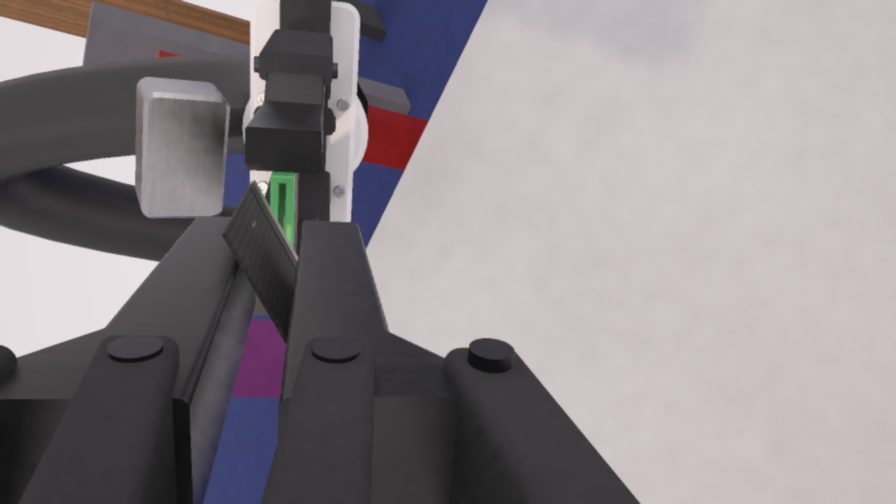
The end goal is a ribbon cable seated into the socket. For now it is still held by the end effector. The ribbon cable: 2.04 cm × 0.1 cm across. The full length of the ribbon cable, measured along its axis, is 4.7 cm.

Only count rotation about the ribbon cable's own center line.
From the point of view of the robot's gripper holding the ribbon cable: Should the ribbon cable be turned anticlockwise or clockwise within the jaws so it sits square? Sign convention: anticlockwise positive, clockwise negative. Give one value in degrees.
-29

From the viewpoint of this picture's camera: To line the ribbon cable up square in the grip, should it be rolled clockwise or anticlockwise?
clockwise

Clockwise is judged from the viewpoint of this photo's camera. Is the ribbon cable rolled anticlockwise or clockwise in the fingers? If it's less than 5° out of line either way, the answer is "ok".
anticlockwise

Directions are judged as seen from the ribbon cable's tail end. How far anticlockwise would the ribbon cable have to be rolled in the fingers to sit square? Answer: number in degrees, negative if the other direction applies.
-29

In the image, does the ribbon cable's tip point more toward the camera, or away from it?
away
